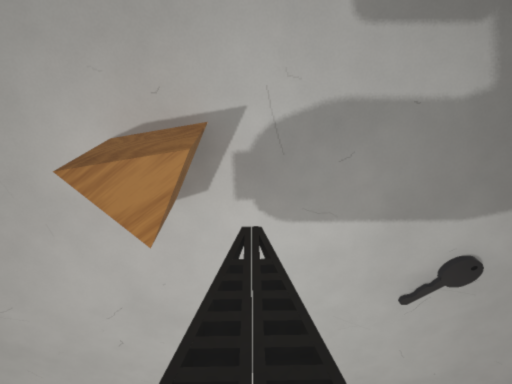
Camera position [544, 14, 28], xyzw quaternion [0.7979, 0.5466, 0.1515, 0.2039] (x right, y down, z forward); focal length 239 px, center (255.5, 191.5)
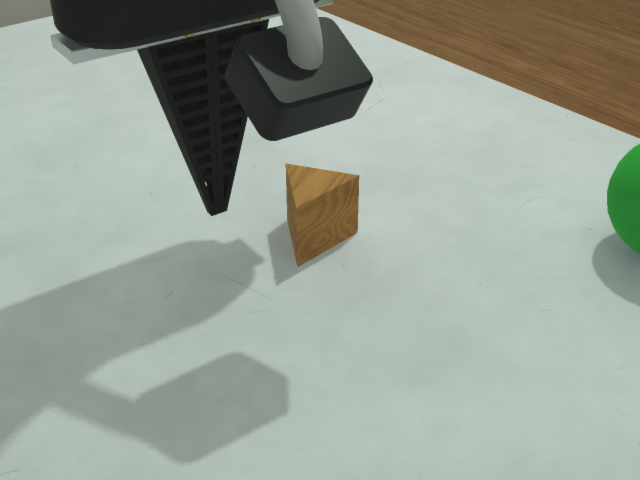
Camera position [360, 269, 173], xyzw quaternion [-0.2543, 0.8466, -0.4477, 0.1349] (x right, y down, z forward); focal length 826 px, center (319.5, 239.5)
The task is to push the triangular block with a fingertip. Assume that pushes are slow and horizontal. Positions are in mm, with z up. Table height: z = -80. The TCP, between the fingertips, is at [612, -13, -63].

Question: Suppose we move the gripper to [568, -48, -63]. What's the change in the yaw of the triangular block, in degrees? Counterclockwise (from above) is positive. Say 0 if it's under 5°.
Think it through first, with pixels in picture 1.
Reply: The push goes from [251, 230] to [135, 177].
In picture 1, it goes mostly left.
The center of mass is at [150, 172].
The push's line passes below the center of mass.
Pushing left, below the center of mass, turns it clockwise.
Answer: -58

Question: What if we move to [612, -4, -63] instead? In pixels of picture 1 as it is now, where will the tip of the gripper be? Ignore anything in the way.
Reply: [268, 225]
